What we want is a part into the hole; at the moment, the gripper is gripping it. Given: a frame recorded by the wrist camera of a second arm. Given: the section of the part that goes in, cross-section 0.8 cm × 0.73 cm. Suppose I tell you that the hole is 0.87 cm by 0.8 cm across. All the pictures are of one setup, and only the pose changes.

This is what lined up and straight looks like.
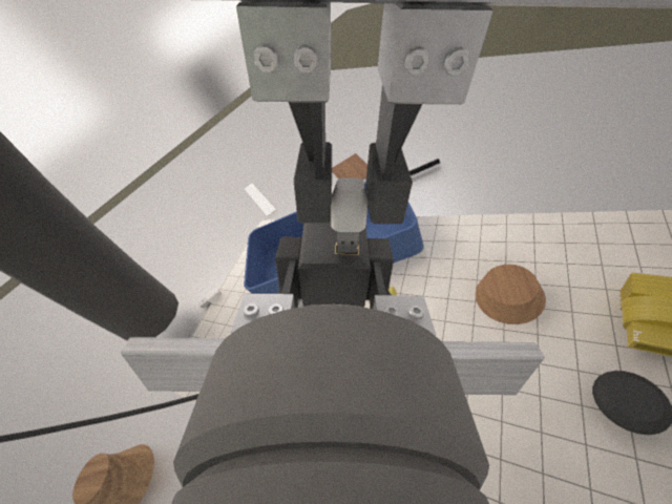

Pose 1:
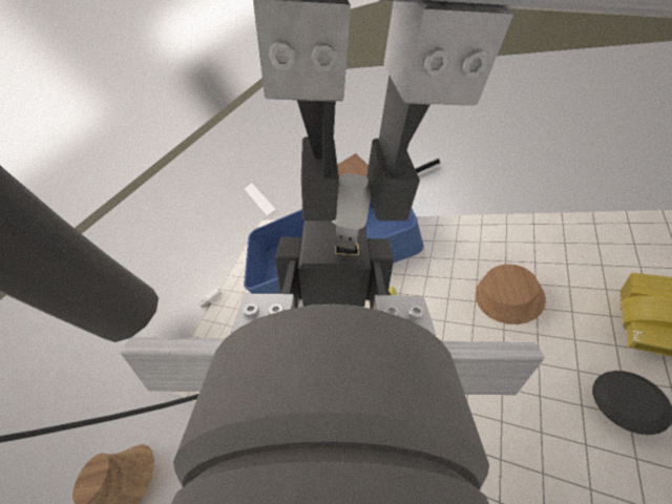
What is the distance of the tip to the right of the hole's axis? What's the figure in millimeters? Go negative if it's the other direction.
-0.2
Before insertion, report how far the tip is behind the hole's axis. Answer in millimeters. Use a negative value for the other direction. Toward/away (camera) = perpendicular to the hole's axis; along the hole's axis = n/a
1.5
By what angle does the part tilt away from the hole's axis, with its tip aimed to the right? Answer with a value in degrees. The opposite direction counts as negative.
-2.5
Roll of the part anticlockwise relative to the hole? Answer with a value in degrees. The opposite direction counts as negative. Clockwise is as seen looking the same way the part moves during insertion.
-13.6
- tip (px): (346, 241)
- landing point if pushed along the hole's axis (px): (346, 244)

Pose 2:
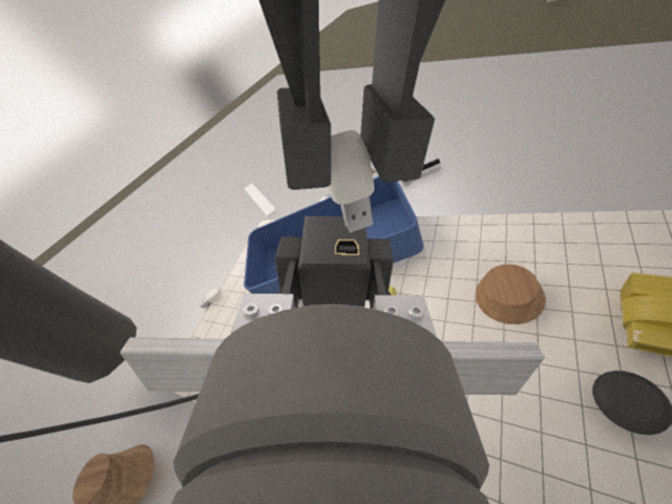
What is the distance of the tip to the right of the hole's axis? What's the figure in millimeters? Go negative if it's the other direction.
3.3
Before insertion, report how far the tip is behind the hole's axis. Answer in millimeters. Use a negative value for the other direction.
-9.0
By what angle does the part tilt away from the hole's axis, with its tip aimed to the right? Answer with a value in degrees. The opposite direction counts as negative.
11.8
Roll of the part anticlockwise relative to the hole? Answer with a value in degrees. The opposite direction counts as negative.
17.4
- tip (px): (357, 222)
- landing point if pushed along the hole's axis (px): (354, 263)
